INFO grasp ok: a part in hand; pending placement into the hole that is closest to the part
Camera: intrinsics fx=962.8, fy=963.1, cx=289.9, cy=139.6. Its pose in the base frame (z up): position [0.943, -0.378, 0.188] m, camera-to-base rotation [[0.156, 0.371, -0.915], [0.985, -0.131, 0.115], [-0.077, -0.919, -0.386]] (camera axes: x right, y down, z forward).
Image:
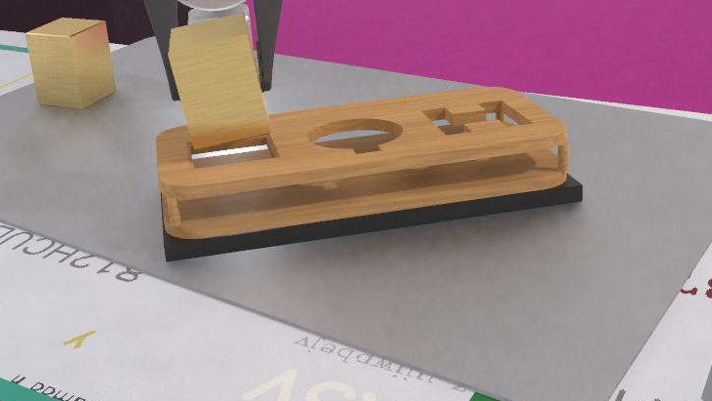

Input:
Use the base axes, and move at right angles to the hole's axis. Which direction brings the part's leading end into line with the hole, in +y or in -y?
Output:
-y
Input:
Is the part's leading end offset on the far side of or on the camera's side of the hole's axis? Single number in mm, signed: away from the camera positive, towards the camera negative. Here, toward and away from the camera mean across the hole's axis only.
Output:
+4.7
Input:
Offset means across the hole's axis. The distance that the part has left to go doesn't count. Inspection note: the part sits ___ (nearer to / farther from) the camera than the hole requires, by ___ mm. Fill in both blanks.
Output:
Farther from, 4.7 mm
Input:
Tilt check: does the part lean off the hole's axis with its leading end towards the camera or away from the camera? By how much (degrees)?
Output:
6 degrees away
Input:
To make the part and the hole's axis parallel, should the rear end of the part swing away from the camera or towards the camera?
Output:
away
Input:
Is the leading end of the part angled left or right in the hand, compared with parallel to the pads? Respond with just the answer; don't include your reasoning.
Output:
right
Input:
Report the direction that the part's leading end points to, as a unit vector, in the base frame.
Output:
[-0.01, 0.13, -0.99]
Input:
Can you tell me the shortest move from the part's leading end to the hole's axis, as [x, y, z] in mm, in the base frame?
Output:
[4.6, -1.9, 0.4]
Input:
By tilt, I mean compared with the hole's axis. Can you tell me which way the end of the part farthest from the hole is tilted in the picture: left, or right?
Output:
Left
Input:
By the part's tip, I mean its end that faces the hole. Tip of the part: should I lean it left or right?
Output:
Left.
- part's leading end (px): (231,127)
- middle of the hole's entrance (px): (231,149)
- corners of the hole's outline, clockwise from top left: (189,143), (265,133), (275,156), (193,167)
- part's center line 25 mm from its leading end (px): (219,81)
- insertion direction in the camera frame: [0.09, 0.95, 0.31]
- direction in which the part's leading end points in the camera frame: [0.21, 0.89, 0.41]
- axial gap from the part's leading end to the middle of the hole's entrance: 9.9 mm
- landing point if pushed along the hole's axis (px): (234,146)
